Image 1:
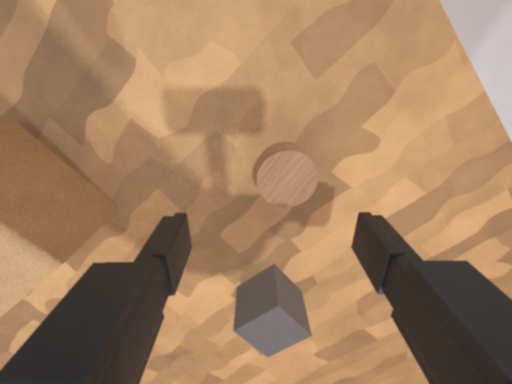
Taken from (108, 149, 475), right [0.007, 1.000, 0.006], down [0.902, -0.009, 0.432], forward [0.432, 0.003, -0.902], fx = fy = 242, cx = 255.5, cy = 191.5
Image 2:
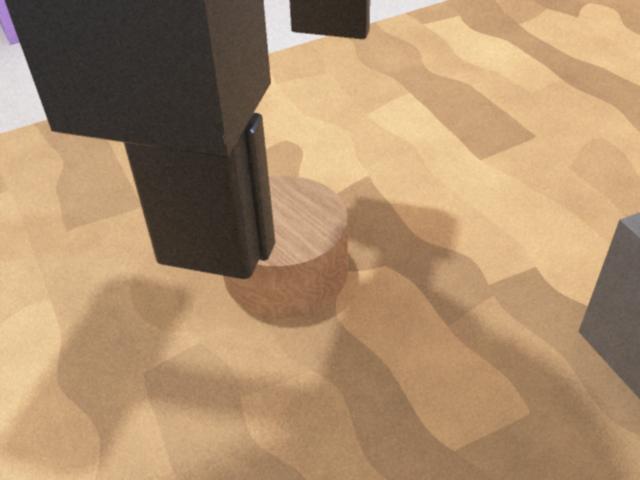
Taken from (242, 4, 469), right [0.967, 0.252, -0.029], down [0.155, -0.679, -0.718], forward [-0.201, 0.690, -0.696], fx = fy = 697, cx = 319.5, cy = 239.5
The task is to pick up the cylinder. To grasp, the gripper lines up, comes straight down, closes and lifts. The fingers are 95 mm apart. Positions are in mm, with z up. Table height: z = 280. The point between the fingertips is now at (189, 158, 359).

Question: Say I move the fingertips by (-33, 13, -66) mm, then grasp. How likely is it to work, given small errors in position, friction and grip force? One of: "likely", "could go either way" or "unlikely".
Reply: could go either way

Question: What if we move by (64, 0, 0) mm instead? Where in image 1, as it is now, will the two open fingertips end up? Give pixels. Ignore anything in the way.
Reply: (201, 308) and (338, 307)

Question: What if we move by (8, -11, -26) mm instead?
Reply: (184, 219) and (322, 218)

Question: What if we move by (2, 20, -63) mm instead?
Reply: (233, 188) and (349, 188)

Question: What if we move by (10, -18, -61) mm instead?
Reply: (187, 198) and (302, 198)

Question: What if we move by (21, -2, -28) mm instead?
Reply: (200, 233) and (332, 233)

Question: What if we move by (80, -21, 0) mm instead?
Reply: (175, 323) and (307, 322)

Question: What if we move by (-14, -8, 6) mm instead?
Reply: (168, 216) and (347, 215)

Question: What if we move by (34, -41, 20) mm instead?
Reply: (115, 303) and (285, 302)
